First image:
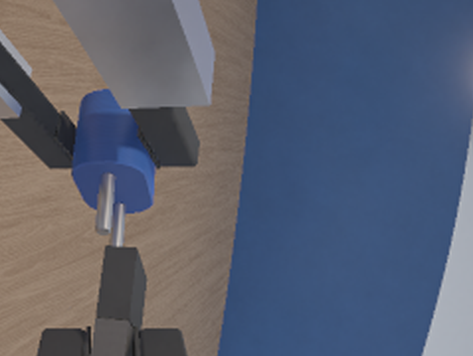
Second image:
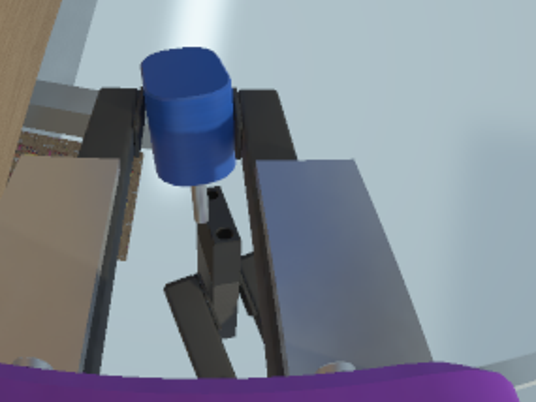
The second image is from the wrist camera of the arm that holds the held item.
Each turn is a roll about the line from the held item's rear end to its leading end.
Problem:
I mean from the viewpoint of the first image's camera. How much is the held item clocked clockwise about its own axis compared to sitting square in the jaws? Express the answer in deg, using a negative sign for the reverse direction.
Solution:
9
